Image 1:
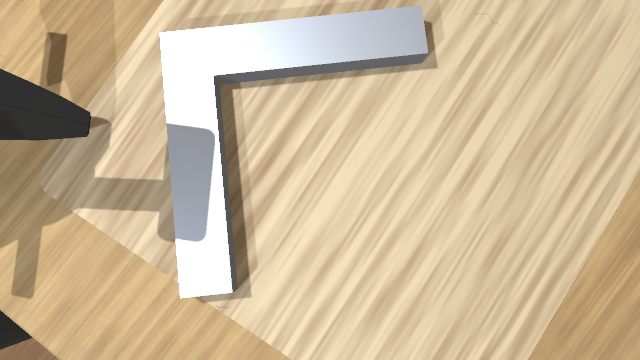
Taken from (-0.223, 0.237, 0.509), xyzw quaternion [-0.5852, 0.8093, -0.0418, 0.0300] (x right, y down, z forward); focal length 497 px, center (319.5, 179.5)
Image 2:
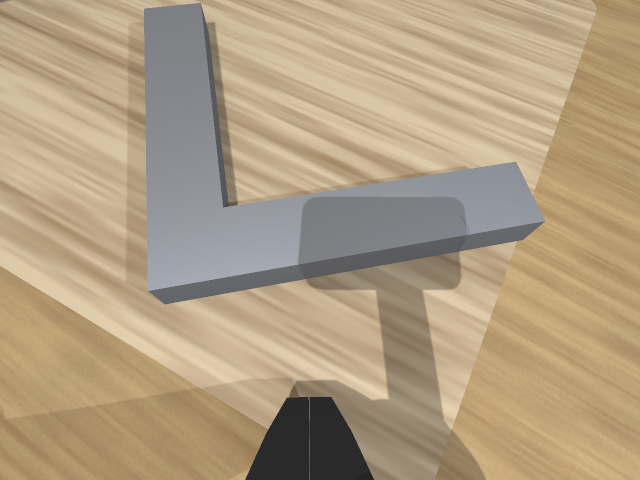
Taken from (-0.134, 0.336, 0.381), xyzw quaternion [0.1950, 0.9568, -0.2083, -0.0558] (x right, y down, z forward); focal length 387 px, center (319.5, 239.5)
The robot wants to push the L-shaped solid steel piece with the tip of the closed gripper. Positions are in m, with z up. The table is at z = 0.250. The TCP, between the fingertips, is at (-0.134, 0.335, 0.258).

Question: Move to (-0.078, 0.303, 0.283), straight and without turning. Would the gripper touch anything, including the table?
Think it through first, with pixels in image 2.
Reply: Path of the gripper's tip: (309, 417) to (36, 383)
Height above the table: 0.008 m to 0.033 m
Nothing is in the way.
Answer: No.
